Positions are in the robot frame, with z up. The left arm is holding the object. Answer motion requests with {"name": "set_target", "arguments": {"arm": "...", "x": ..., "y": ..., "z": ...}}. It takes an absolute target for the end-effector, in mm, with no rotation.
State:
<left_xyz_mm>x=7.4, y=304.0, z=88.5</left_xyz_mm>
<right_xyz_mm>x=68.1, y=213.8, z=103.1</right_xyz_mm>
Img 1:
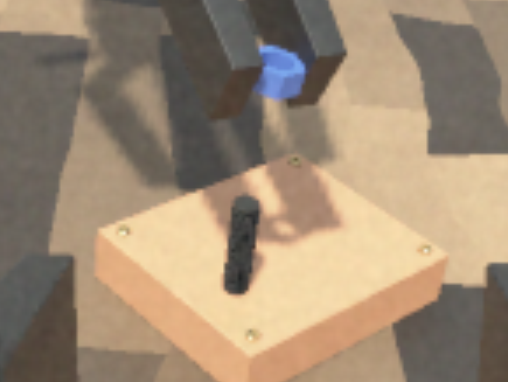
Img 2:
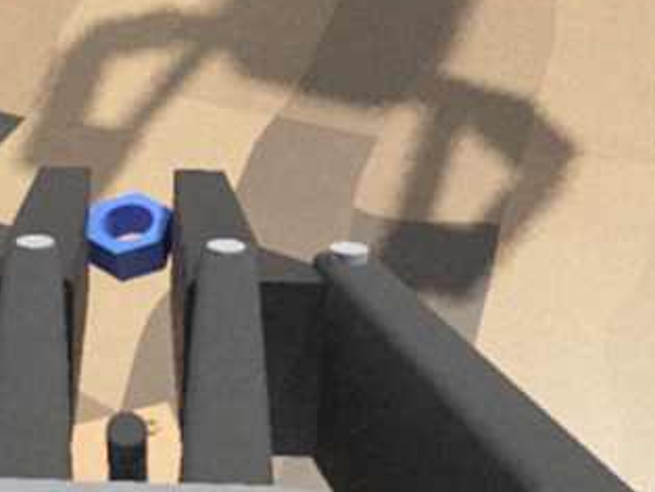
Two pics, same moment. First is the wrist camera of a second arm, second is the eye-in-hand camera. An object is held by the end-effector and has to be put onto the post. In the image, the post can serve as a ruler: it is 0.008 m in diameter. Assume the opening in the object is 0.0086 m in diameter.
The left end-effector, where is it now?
x=7.4, y=304.0, z=88.5
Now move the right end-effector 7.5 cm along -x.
{"name": "set_target", "arguments": {"arm": "right", "x": -6.9, "y": 213.8, "z": 103.1}}
